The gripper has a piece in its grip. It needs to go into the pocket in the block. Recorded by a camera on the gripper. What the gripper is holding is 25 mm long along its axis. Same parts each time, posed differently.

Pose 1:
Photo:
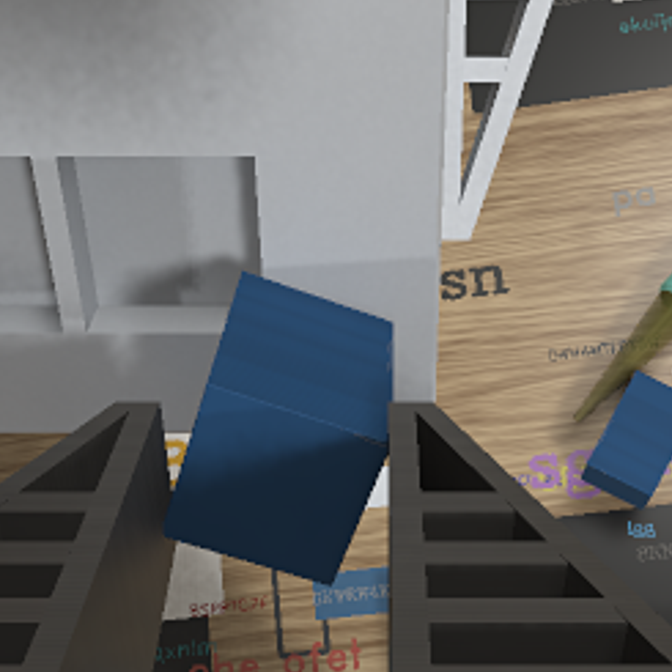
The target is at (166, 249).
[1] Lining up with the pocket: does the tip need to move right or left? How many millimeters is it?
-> Left, 15 mm
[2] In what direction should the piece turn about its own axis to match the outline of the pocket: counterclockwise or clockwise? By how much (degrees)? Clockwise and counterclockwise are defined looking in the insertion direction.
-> Counterclockwise, 20°
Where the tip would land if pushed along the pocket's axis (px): (295, 360)

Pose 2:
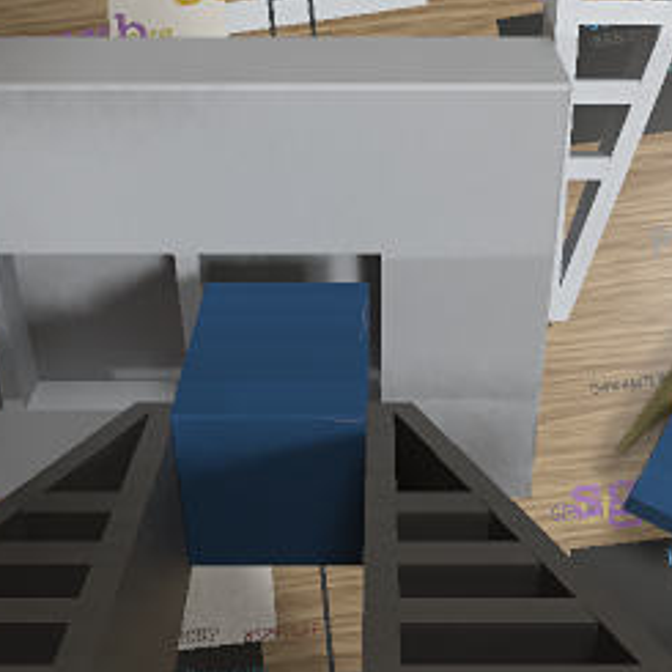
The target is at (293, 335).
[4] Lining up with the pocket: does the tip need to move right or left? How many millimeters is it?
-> 0 mm
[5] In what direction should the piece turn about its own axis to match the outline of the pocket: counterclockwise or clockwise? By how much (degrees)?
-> 0°
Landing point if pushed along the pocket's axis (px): (293, 335)

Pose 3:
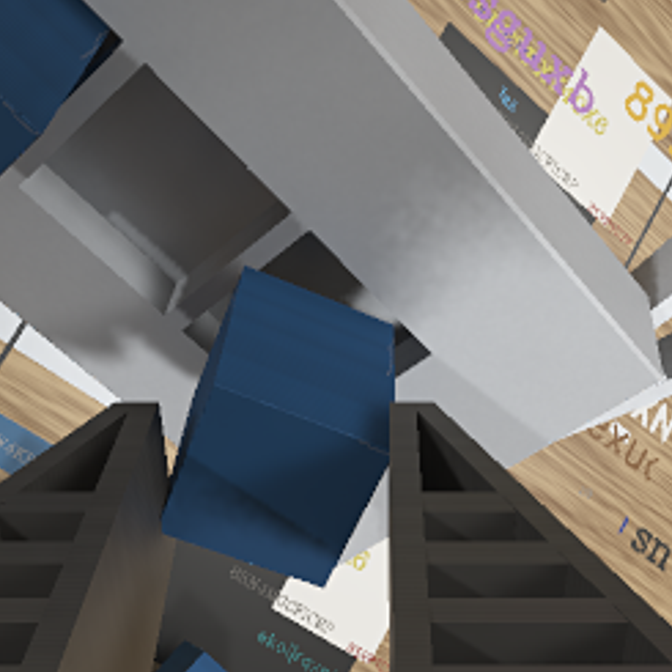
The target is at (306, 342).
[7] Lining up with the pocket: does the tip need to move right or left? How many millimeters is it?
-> Right, 1 mm
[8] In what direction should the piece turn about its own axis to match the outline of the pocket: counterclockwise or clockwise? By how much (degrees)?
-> Clockwise, 25°
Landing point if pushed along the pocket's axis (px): (293, 352)

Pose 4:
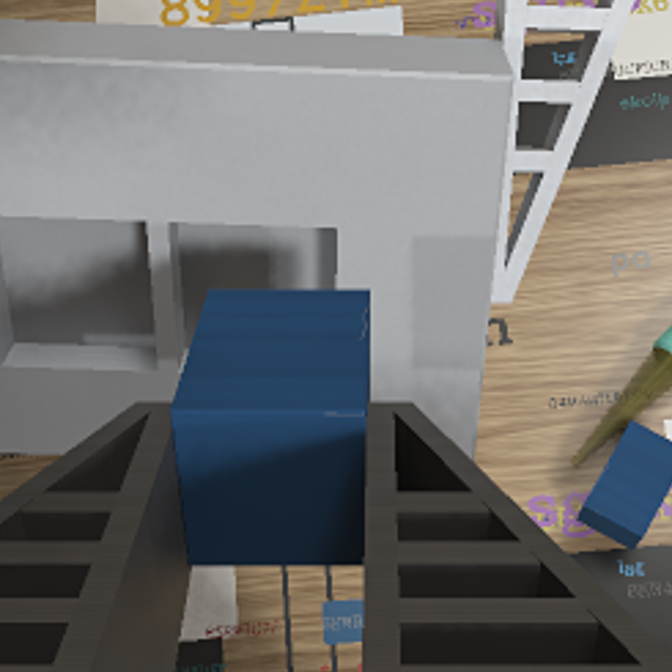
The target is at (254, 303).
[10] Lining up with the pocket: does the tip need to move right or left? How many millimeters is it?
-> Left, 5 mm
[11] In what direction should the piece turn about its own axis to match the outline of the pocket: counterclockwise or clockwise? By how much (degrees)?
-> Clockwise, 2°
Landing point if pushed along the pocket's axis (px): (300, 303)

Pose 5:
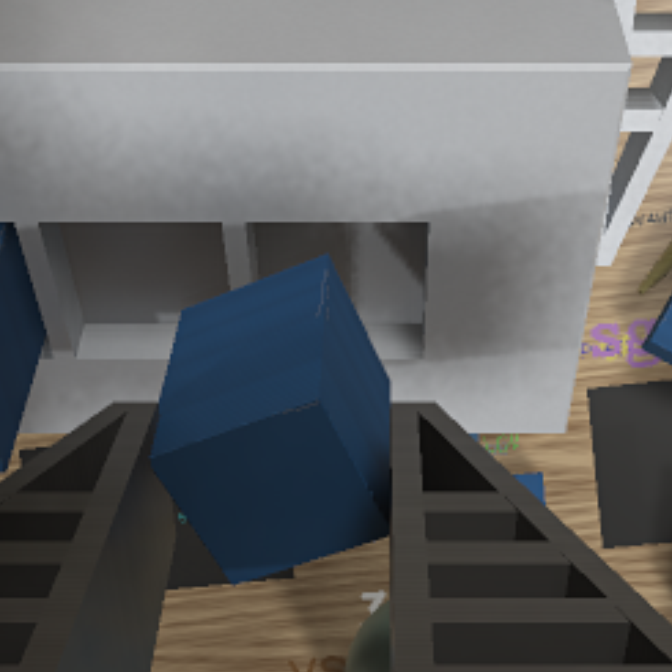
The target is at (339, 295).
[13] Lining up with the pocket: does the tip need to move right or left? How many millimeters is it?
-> Right, 5 mm
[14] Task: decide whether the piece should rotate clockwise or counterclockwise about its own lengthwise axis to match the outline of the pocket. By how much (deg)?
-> Clockwise, 23°
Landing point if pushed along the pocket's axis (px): (292, 297)

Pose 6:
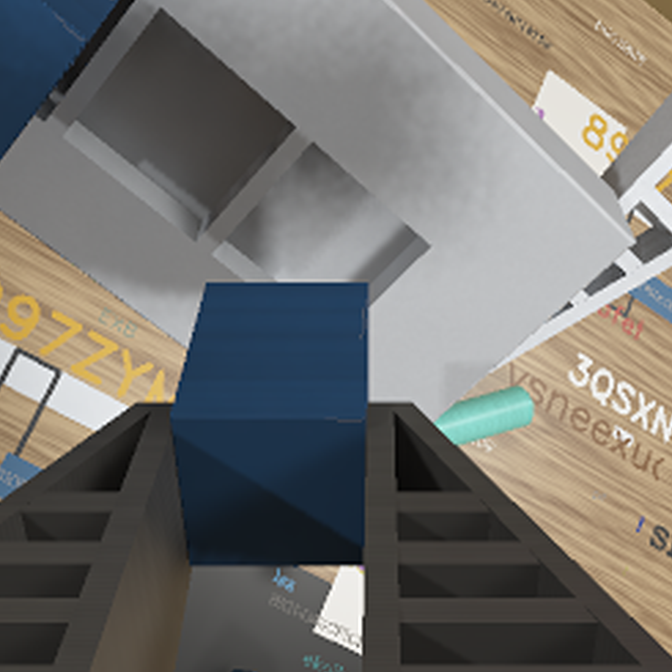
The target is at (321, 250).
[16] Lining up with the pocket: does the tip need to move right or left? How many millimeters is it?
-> Right, 2 mm
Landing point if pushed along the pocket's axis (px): (302, 259)

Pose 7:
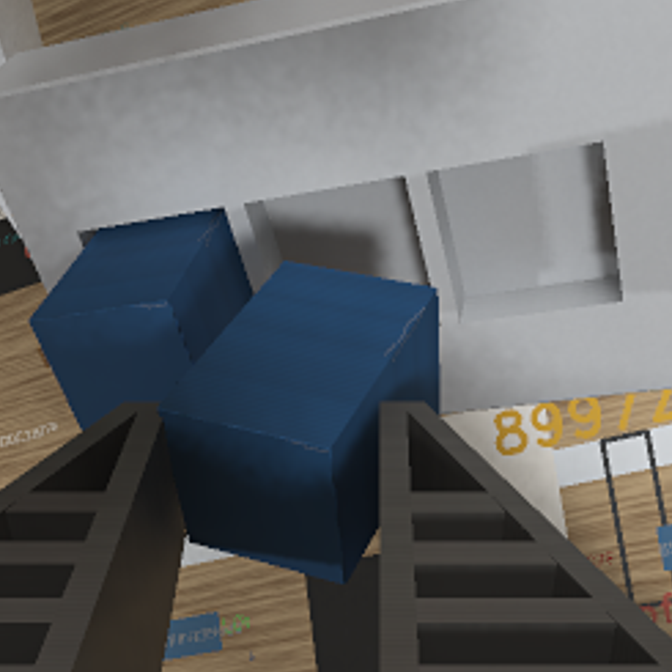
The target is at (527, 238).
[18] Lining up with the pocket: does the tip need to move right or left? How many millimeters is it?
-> Right, 14 mm
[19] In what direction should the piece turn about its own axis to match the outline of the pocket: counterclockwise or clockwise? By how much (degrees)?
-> Counterclockwise, 12°
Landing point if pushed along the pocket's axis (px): (390, 262)
